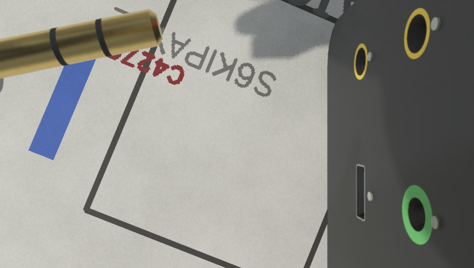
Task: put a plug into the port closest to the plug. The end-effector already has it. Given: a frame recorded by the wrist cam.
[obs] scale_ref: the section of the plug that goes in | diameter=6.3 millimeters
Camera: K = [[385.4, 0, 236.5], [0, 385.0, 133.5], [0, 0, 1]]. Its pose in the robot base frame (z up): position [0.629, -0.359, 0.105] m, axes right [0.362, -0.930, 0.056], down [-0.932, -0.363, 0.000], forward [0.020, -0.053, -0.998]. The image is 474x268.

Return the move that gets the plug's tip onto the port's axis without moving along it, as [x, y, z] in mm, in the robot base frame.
[-1.2, -0.5, 2.5]

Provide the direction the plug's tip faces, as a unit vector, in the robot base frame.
[0.56, -0.83, -0.01]

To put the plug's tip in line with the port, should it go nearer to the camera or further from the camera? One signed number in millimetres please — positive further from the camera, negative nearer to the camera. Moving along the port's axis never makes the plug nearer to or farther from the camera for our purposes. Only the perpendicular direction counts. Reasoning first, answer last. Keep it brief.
Tip at (159, 26), port at (416, 33)
Gap along the axis ≈ 44.6 mm
Pushed straight in, it lands at (409, 30)
Its miss has a component of 7.8 px further from the camera
Scale that way ≈ 2.79 px/mm
Offset = 7.8 / 2.79 = 2.8 mm
Answer: -2.8

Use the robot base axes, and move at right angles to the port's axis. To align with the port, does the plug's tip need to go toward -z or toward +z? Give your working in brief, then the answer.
Move toward the bottom of the picture ≈ 0.6 mm, along [-0.90, -0.35, -0.26]
Move further from the camera ≈ -2.8 mm, along [0.24, 0.10, -0.96]
z: 0.6 × -0.26 + -2.8 × -0.96 = 2.5 mm
Answer: +z

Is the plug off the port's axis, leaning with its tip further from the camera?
yes

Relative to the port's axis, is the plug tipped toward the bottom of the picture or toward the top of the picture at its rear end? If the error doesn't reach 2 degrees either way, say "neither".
down

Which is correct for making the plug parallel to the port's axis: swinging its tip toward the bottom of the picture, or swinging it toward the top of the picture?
down
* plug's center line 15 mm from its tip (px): (72, 44)
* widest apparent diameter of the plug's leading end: 27 px
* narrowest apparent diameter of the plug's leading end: 2 px
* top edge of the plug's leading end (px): (156, 13)
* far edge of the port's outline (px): (407, 33)
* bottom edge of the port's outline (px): (413, 53)
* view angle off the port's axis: 63 degrees
